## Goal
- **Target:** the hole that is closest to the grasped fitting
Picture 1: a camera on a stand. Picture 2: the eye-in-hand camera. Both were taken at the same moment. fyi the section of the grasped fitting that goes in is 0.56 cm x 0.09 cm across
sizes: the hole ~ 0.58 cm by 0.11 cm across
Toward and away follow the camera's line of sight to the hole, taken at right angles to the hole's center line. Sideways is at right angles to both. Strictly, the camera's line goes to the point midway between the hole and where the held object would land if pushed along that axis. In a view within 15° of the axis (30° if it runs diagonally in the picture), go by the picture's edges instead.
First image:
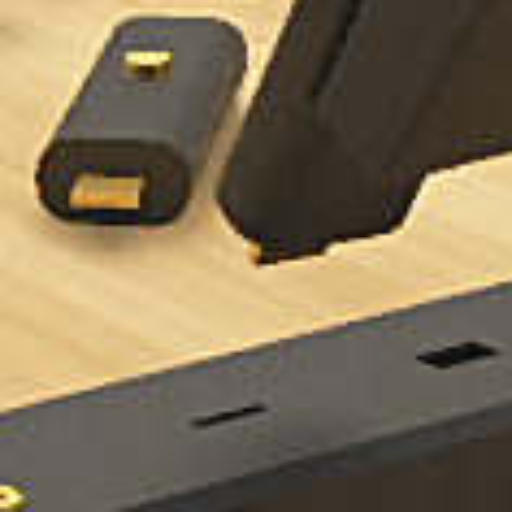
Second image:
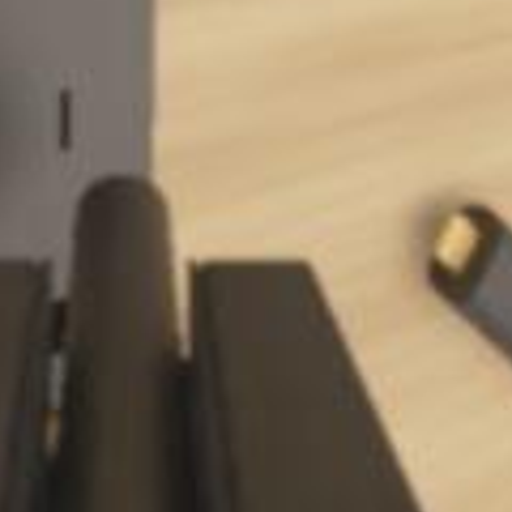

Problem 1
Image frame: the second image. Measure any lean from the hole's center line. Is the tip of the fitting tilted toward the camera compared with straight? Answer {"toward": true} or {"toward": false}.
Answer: {"toward": false}
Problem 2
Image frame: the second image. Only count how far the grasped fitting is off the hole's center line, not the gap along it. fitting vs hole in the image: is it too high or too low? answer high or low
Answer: low
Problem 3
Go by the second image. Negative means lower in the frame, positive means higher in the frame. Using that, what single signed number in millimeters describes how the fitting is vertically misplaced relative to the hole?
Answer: -3.1 mm
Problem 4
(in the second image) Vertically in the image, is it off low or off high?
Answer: Low
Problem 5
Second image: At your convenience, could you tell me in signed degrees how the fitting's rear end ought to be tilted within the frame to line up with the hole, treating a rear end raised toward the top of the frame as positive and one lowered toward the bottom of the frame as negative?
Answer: +21°
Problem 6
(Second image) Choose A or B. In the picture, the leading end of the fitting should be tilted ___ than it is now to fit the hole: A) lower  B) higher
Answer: A
